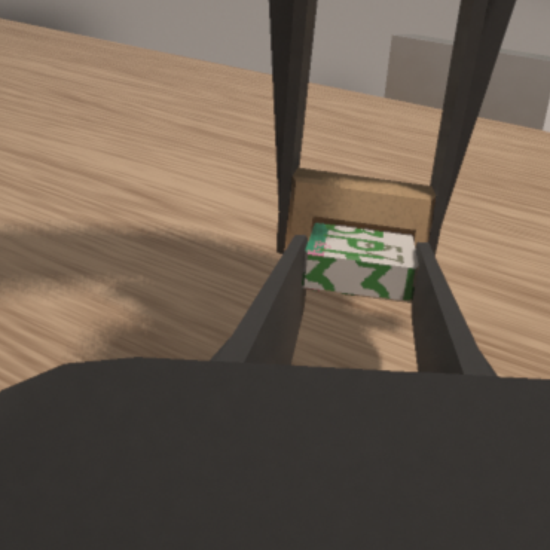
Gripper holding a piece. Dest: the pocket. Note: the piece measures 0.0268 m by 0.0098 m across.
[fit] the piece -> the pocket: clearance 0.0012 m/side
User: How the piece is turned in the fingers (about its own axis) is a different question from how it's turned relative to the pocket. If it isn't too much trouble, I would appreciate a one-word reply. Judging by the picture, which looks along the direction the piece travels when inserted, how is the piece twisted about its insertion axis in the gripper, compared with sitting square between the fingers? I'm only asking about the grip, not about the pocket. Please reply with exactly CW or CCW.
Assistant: CW
